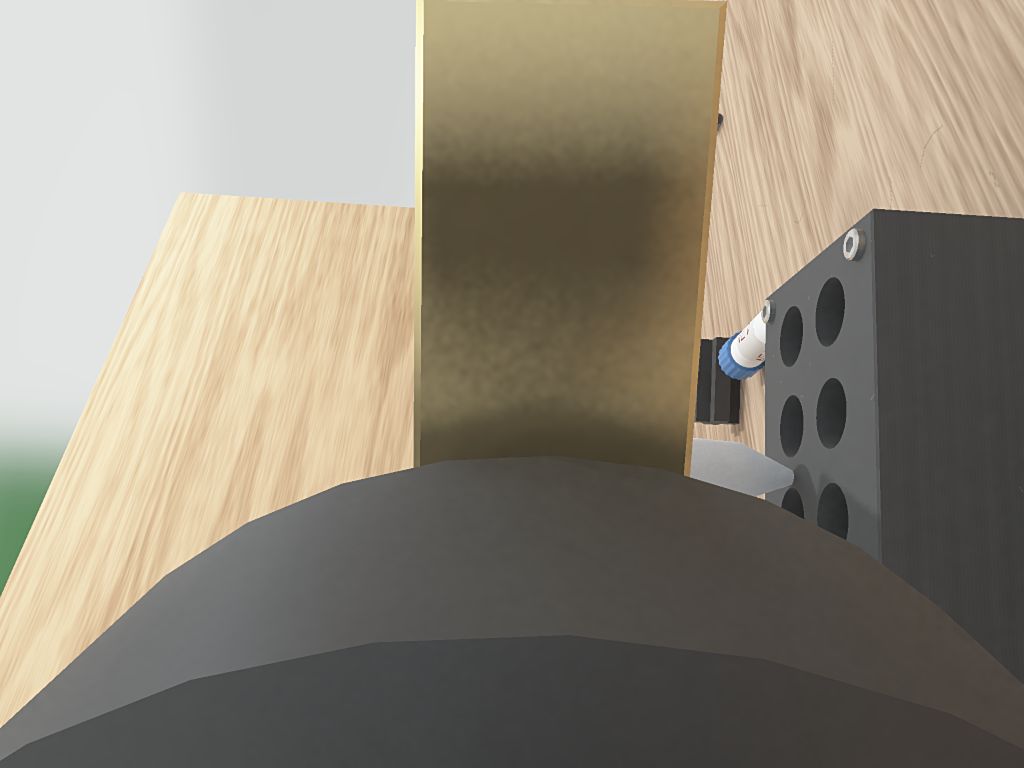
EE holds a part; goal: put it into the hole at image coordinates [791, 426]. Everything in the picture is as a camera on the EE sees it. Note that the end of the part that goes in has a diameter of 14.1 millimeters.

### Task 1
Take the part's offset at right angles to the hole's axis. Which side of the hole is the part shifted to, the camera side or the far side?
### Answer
The camera side, 3.9 mm.
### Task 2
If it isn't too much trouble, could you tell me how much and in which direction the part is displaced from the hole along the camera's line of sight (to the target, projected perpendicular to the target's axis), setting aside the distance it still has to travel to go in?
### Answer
3.9 mm toward the camera
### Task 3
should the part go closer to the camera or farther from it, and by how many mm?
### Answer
farther from the camera, 3.9 mm
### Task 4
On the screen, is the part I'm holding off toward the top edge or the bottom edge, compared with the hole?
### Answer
bottom
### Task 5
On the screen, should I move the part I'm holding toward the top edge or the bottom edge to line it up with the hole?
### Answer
top
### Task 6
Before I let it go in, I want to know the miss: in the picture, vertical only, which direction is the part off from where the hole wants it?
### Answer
Down
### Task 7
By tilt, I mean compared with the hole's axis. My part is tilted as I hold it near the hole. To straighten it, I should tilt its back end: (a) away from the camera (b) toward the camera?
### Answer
a
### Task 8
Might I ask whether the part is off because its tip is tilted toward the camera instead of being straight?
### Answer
No
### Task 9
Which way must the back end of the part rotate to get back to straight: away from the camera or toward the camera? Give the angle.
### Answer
Away from the camera, 2°
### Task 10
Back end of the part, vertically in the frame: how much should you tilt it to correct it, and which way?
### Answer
2°, down
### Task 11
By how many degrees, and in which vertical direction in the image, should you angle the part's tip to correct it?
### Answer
2° up
